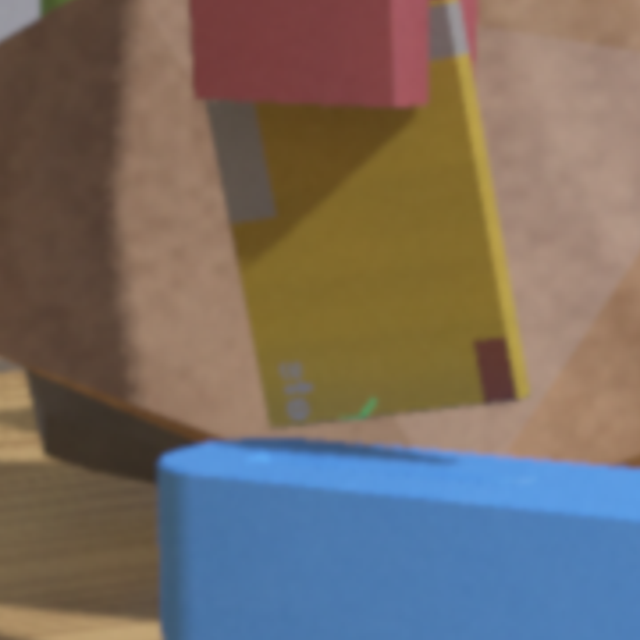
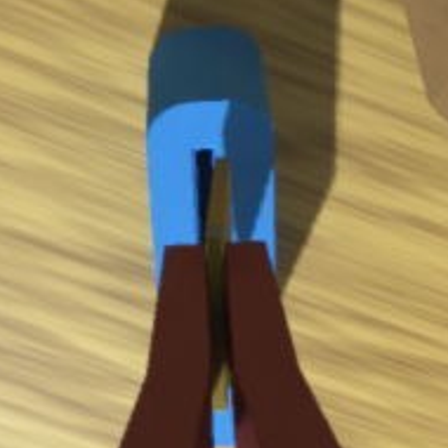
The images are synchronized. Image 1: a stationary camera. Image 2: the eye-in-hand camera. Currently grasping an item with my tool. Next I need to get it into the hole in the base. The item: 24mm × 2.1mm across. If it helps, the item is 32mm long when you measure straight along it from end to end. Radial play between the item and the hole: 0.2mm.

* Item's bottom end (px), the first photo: (397, 413)
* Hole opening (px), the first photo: (387, 469)
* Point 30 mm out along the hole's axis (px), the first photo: (386, 95)
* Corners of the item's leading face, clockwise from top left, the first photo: (269, 429), (282, 424), (531, 396), (518, 401)
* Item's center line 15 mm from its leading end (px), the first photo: (363, 232)
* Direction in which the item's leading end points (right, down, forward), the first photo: [0.19, 0.96, 0.19]
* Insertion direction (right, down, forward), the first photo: [0.00, 0.97, 0.23]
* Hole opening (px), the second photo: (207, 224)
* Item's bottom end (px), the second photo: (225, 235)
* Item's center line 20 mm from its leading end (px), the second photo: (220, 289)
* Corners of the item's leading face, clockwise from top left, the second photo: (215, 156), (230, 155), (234, 309), (220, 309)
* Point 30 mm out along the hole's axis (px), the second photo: (213, 341)
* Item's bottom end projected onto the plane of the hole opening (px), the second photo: (224, 220)
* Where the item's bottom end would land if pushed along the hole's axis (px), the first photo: (397, 463)

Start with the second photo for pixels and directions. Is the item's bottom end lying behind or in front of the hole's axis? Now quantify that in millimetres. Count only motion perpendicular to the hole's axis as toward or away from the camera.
In front, 0.5 mm

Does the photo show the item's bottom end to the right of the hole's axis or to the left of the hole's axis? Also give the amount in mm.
Right, 2.5 mm

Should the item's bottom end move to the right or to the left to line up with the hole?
Left

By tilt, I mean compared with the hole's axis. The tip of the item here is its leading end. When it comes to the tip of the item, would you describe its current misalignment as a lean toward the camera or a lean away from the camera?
Away

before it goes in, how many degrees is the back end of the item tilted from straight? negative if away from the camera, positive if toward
+10.2°

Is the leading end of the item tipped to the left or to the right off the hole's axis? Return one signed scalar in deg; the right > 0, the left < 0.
3.5

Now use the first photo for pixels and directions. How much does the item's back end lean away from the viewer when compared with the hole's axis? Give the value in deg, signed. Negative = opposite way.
1.8

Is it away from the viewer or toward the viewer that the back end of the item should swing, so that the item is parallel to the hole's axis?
Toward

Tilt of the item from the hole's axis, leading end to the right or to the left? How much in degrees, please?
Right, 10.6 degrees
